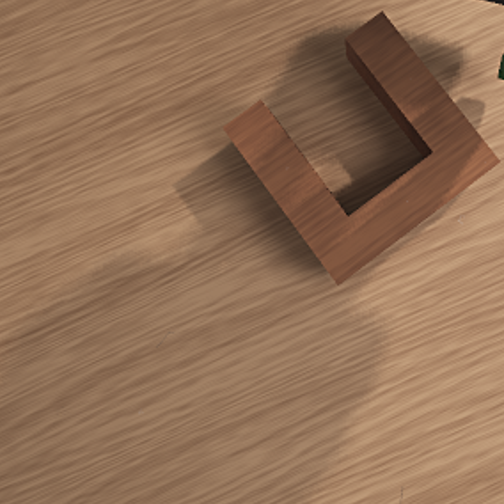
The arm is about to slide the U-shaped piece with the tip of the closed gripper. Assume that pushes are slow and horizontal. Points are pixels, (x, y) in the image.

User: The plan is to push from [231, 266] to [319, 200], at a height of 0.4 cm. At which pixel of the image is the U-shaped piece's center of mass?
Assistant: [369, 160]

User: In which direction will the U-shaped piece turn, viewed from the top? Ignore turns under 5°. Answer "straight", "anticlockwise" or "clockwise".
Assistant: straight
